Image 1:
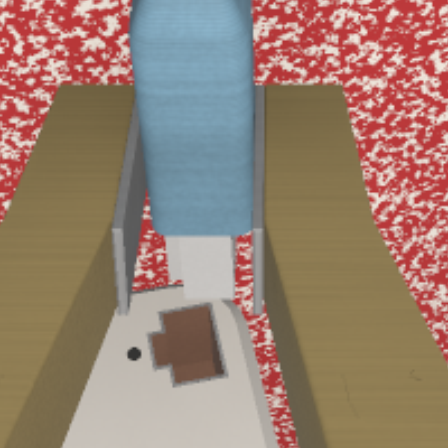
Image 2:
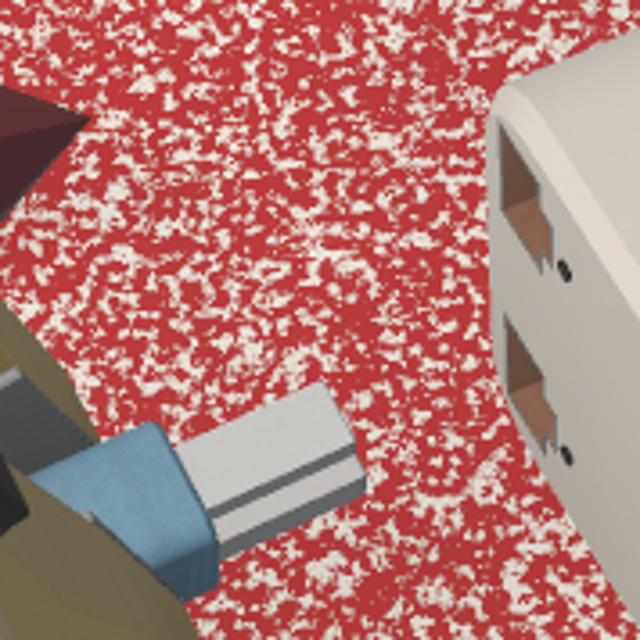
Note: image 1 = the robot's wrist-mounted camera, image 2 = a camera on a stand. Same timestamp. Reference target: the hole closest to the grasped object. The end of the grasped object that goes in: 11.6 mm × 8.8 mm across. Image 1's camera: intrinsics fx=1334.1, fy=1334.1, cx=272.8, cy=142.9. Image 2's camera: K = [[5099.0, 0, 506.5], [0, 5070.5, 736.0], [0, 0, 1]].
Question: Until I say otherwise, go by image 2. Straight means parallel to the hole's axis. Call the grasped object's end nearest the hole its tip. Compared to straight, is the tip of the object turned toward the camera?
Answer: Yes
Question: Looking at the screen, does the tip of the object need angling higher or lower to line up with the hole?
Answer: Lower
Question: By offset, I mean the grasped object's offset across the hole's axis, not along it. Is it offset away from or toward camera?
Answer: Away
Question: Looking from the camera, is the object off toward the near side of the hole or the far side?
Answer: Far side
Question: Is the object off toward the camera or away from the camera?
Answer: away from the camera
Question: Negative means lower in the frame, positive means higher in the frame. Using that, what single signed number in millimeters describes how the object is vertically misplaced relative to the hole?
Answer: +3 mm
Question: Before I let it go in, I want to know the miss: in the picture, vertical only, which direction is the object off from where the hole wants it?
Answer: Up
